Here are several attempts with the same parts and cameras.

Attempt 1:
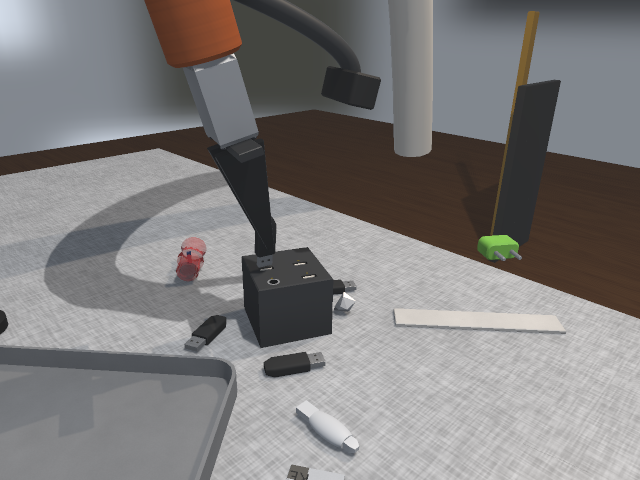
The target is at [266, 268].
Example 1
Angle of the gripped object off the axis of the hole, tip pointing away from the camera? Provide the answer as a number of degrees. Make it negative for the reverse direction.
11
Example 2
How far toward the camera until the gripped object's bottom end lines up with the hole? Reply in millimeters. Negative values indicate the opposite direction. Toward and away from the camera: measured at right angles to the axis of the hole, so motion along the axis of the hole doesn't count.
-1
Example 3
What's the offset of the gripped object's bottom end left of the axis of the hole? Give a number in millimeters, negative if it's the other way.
1
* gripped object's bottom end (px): [264, 264]
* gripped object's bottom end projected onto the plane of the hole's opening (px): [264, 269]

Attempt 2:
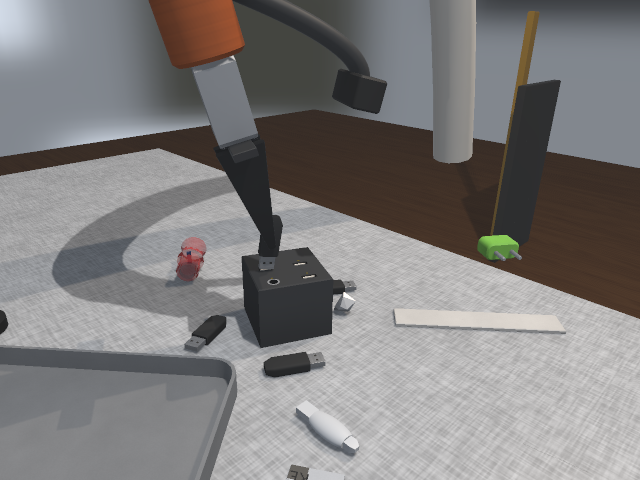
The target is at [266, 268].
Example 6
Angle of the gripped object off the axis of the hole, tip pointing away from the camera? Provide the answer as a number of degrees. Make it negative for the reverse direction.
0
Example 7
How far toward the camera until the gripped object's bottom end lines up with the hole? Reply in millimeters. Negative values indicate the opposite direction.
-4
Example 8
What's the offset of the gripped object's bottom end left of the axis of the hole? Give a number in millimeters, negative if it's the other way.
0
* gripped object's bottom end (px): [266, 267]
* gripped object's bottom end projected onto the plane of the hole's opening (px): [266, 270]

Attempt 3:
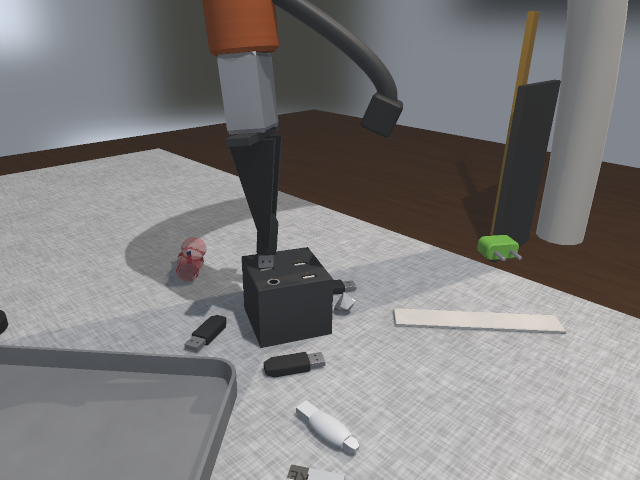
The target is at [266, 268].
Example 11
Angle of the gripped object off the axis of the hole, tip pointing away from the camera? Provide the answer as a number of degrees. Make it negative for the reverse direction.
-3
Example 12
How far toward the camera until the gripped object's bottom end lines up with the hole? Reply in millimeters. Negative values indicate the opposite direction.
2
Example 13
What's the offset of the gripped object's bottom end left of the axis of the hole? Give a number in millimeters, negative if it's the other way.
0
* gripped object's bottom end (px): [265, 266]
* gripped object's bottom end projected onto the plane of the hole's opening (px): [265, 267]

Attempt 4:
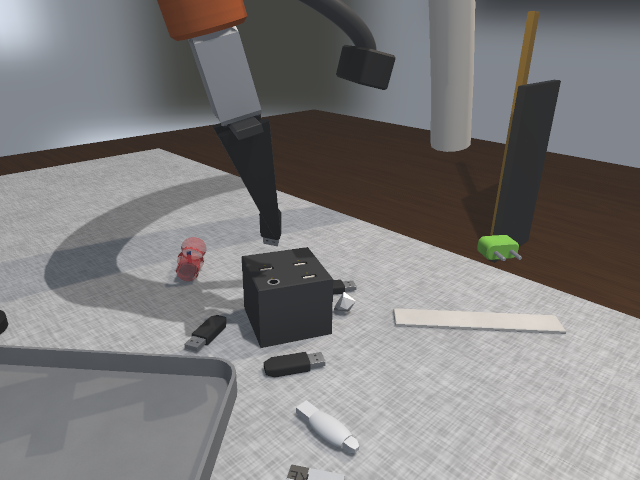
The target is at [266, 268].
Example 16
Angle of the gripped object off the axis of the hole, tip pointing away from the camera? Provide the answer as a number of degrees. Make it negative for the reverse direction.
32
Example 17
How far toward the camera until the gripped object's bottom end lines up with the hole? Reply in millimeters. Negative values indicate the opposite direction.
1
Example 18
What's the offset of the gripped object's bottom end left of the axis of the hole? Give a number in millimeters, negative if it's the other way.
-5
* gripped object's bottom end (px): [271, 243]
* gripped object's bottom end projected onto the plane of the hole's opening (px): [271, 267]

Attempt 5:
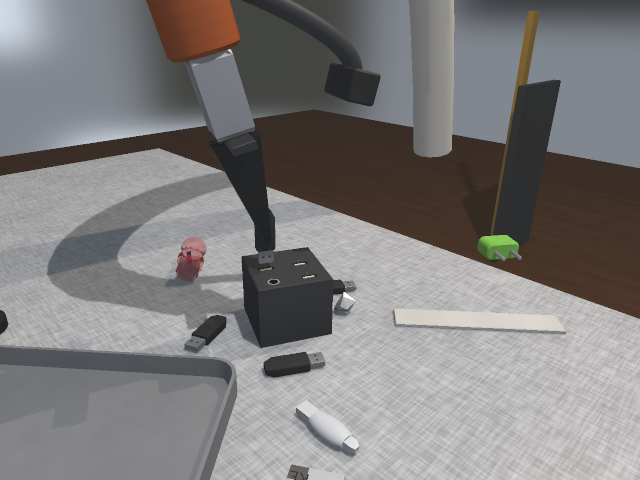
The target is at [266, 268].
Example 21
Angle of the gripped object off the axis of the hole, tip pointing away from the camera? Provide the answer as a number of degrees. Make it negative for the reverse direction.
0
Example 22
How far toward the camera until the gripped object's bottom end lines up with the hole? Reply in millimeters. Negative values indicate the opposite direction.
0
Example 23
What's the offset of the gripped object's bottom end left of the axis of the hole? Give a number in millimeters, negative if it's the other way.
0
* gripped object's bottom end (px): [265, 262]
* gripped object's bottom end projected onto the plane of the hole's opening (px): [266, 268]

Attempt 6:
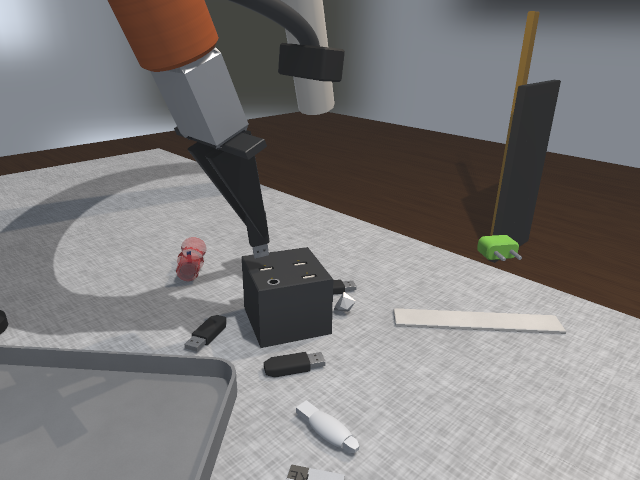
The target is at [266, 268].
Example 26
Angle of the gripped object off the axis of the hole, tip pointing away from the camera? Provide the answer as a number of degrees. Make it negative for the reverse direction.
5
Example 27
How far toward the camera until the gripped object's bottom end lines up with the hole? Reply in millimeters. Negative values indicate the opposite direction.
-1
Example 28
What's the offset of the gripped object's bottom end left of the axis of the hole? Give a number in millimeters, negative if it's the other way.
3
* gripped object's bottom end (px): [261, 255]
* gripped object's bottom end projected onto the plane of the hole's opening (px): [261, 269]

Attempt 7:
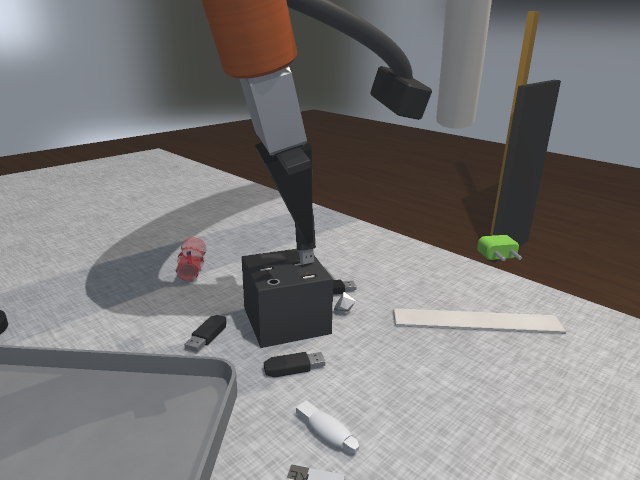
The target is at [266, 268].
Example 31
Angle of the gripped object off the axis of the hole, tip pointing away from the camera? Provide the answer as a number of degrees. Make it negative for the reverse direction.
-16
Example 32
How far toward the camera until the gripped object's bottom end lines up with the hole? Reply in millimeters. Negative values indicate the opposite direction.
5
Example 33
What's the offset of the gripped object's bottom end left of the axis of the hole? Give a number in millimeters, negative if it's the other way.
-34
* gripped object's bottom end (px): [307, 263]
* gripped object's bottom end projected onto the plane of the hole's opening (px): [307, 265]

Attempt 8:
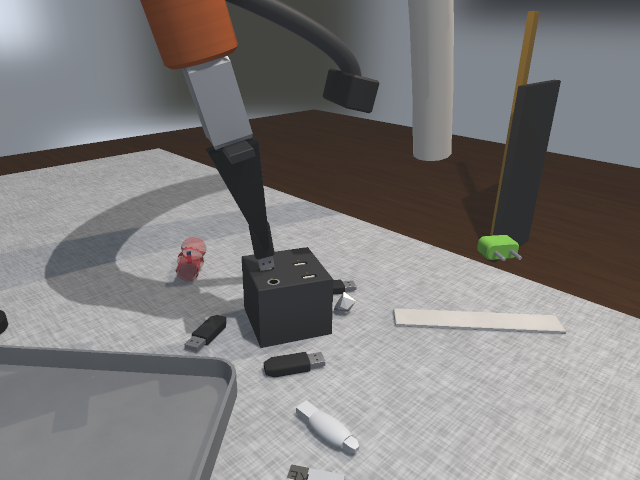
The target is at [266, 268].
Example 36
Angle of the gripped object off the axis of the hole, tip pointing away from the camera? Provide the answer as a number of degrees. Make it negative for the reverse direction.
4
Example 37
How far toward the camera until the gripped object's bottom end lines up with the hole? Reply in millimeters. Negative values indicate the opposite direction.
-3
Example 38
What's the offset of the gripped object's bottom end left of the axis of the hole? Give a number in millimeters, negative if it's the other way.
-1
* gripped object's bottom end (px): [267, 267]
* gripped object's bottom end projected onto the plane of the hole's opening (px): [267, 269]
